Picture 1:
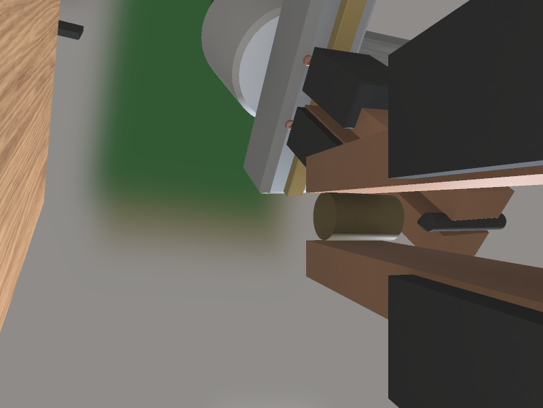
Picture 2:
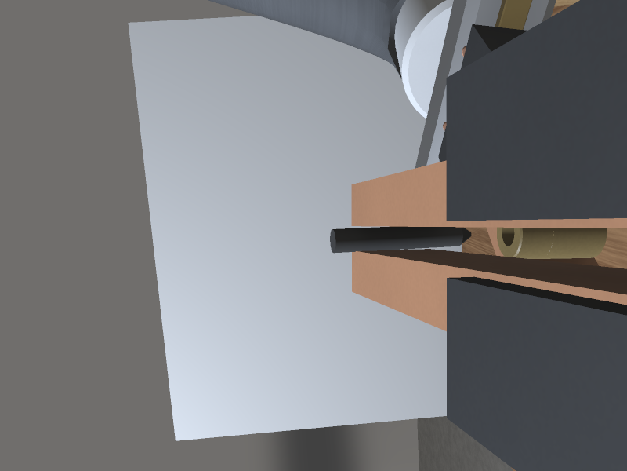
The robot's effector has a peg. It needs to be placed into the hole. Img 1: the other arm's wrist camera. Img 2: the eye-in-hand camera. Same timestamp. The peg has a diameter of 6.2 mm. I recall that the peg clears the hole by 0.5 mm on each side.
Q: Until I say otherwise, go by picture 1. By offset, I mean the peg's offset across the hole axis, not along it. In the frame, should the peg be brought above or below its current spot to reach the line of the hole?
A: Above

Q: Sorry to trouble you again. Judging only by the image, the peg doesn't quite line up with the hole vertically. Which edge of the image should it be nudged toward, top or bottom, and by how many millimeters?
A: Top, 1.1 mm

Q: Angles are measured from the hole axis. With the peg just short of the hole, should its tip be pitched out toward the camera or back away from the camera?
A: Back away from the camera

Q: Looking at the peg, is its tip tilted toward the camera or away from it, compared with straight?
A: toward

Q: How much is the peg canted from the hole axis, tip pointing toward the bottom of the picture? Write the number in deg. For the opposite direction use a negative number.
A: 2

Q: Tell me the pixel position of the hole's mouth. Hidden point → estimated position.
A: (390, 217)

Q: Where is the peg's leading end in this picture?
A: (418, 222)

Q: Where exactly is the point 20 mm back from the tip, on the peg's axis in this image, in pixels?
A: (462, 221)

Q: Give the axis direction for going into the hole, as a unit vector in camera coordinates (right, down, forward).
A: [-0.93, -0.04, -0.37]

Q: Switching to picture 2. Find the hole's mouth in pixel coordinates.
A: (508, 233)

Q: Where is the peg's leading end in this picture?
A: (470, 234)

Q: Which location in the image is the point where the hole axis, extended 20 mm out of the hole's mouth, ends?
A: (437, 234)

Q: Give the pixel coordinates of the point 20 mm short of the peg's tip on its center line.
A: (401, 237)

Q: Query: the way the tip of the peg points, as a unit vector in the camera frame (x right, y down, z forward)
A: [0.98, -0.05, 0.20]

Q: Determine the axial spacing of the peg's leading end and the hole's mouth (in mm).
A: 10.2

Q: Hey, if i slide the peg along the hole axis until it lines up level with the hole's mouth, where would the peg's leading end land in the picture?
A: (505, 233)

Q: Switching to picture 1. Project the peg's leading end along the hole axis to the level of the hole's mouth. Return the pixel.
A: (393, 221)

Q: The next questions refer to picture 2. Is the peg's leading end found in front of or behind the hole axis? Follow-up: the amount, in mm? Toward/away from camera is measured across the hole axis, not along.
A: 1.6 mm behind

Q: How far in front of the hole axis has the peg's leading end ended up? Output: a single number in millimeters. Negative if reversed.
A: -1.6

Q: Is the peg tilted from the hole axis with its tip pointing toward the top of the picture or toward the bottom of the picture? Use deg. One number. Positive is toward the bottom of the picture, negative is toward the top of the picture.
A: -2

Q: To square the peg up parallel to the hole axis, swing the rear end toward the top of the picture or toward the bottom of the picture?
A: up
